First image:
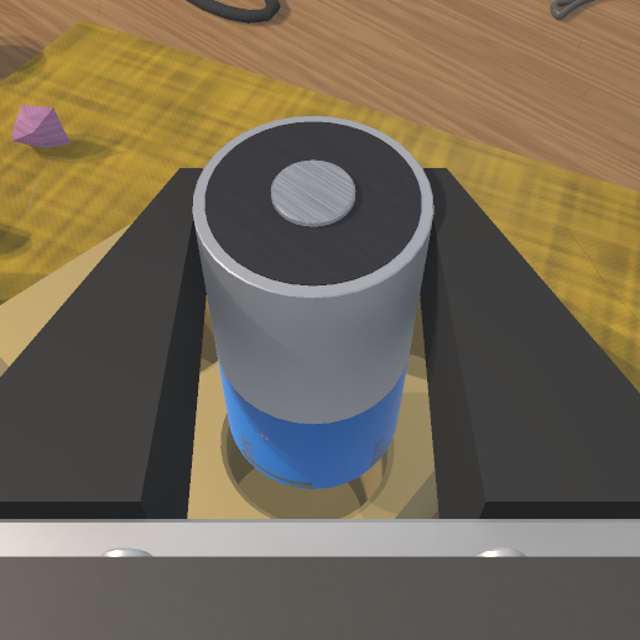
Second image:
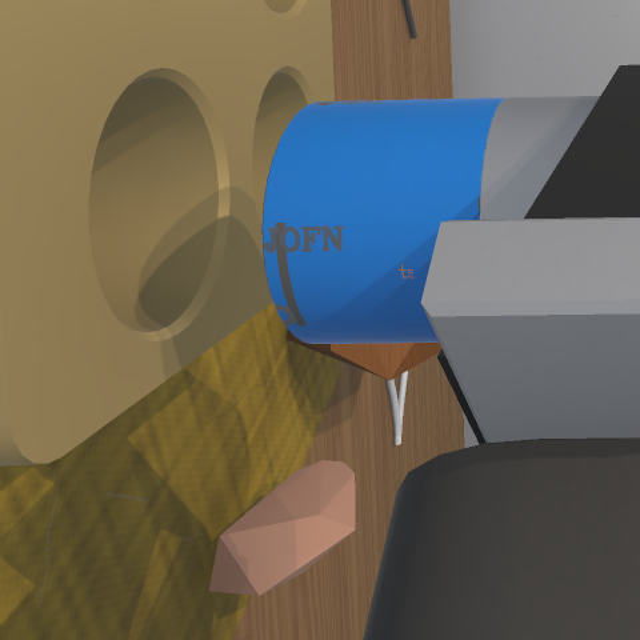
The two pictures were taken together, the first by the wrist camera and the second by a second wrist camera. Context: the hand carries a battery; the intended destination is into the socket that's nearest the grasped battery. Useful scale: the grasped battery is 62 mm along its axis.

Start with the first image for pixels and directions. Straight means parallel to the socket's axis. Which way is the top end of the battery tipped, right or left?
It's tipped left.

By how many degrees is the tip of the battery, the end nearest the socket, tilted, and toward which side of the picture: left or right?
4° to the right

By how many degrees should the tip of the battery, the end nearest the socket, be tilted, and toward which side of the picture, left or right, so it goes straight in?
4° to the left

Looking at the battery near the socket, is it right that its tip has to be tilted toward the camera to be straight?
Yes

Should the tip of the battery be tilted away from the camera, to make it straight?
No

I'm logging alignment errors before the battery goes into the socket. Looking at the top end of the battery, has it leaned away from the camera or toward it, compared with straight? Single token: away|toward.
toward

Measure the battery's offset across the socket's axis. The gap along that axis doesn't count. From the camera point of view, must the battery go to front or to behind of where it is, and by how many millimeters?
To behind, 5 mm
